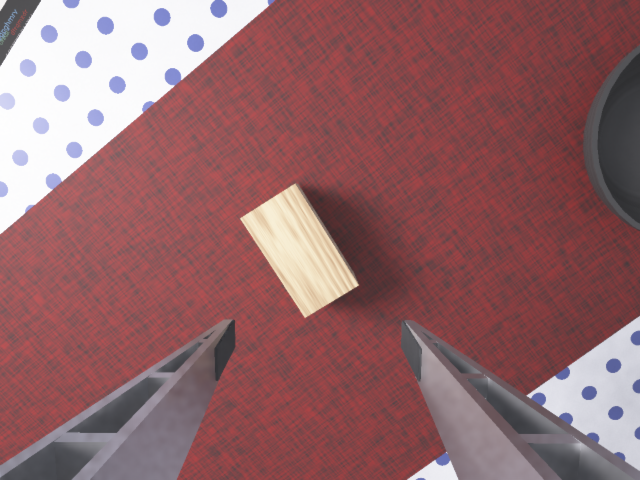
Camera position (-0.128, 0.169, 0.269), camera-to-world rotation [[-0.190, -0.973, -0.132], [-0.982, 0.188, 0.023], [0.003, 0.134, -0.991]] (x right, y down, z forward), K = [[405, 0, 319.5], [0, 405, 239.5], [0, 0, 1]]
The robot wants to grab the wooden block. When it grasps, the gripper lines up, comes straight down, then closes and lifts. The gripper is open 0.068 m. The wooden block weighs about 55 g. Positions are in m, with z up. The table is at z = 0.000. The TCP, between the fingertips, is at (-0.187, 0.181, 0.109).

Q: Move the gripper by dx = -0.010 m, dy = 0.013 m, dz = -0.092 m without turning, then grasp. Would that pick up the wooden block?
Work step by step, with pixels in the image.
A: Open fingertips: (247, 300) and (354, 300)
Their height above the table: 0.017 m
Way in: clear.
The fingers overlap it by 0.018 m from their tips.
They meet a corner or a slope.
That's too steep for friction to hold.
Answer: No
